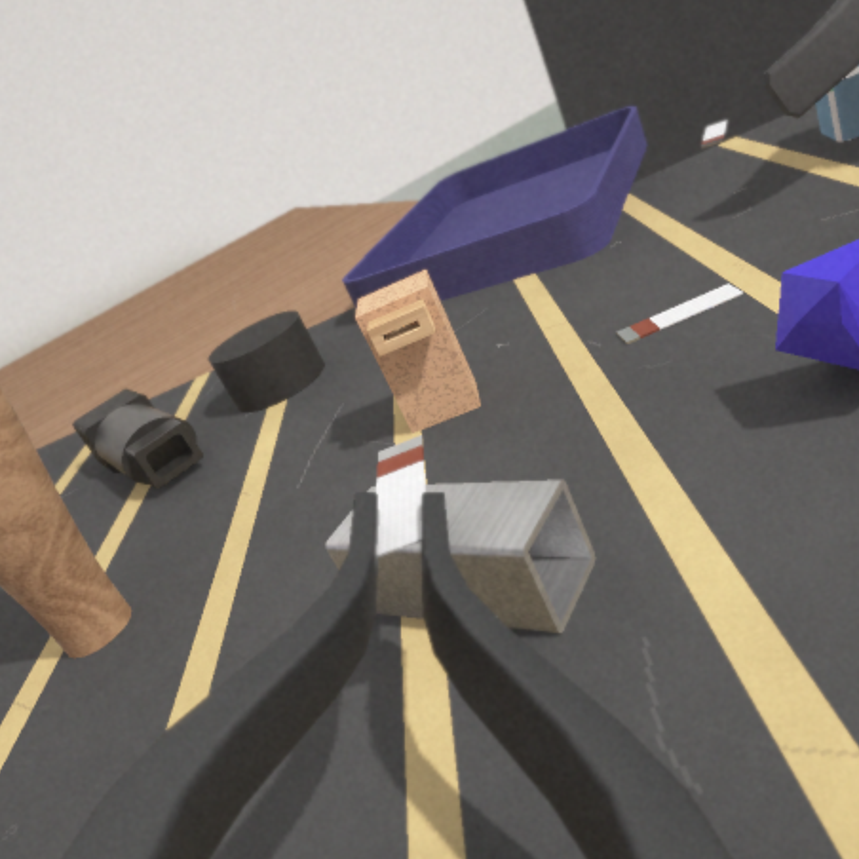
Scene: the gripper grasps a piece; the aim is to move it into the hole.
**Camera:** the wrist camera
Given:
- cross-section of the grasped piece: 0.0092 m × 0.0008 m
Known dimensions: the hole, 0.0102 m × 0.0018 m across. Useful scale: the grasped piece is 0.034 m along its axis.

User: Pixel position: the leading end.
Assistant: (400, 445)
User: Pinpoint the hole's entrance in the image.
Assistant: (401, 331)
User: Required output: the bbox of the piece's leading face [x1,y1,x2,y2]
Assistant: [378, 434, 423, 455]
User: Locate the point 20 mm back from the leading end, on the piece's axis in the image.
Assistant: (399, 500)
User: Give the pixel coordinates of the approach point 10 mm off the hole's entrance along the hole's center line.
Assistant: (401, 344)
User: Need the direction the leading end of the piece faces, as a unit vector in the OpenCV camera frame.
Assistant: [0.01, -0.46, 0.89]
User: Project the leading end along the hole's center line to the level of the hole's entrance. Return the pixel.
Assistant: (401, 332)
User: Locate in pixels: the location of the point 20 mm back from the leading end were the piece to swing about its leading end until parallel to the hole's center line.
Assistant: (400, 499)
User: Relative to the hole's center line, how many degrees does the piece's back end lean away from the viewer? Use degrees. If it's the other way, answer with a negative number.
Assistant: 0
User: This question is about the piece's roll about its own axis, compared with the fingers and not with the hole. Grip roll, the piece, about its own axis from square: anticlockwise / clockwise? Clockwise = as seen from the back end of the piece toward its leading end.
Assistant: anticlockwise
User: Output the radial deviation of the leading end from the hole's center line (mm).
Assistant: 0.1 mm
